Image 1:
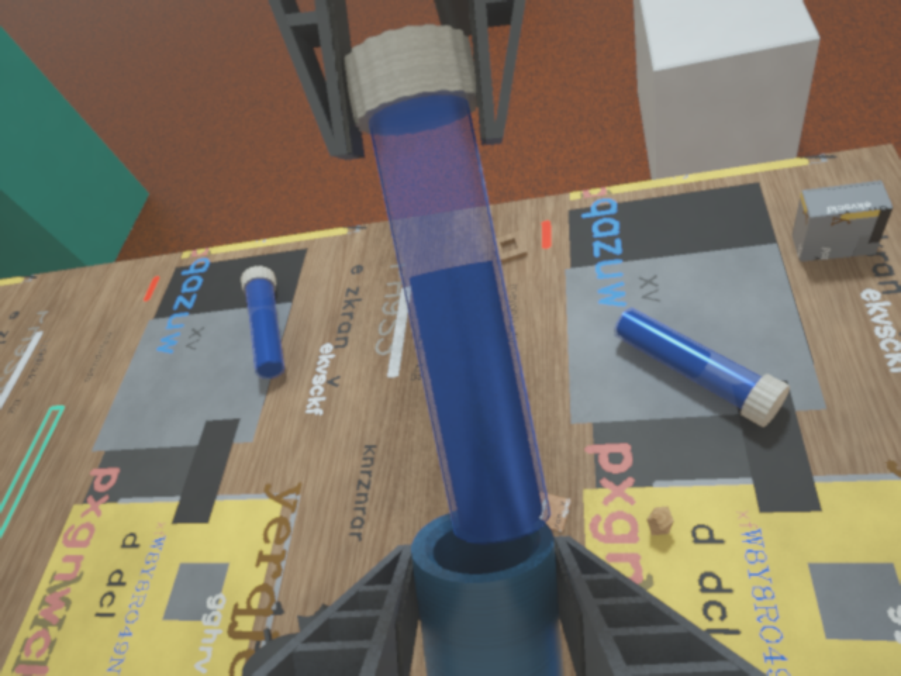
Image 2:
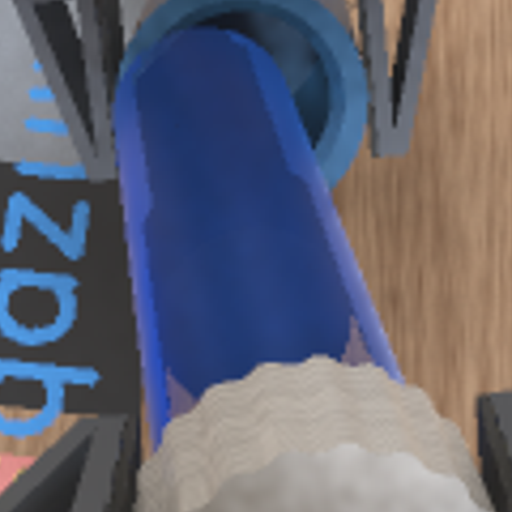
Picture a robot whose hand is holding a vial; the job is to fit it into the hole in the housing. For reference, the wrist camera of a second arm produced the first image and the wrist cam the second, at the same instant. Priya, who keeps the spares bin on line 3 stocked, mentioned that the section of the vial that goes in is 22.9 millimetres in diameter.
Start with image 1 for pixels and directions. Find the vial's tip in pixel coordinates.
[502, 524]
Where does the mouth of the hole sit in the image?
[482, 540]
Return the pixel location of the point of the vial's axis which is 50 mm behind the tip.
[459, 312]
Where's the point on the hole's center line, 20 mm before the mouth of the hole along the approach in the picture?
[474, 459]
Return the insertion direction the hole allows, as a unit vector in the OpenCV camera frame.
[0.10, 0.98, 0.20]
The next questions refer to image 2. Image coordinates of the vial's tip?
[201, 110]
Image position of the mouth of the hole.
[241, 101]
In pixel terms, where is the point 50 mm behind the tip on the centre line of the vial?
[243, 277]
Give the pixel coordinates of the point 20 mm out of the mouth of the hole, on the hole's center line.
[239, 136]
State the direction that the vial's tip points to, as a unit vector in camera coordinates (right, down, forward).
[-0.13, -0.19, 0.97]
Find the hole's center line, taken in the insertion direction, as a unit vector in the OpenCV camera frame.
[-0.01, -0.05, 1.00]
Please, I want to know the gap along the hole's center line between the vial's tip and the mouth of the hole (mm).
4 mm
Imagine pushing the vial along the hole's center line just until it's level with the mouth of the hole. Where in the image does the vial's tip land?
[202, 104]
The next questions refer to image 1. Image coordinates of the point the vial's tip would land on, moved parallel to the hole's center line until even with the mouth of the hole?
[504, 538]
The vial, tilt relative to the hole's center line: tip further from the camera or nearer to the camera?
nearer
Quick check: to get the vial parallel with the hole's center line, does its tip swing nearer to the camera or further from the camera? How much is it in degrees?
further, 8.5°
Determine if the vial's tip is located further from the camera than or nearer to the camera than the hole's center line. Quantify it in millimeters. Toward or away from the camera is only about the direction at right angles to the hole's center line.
0 mm
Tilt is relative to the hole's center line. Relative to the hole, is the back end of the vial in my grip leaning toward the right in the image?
No
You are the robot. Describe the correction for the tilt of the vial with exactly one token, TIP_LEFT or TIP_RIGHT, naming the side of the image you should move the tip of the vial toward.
TIP_LEFT
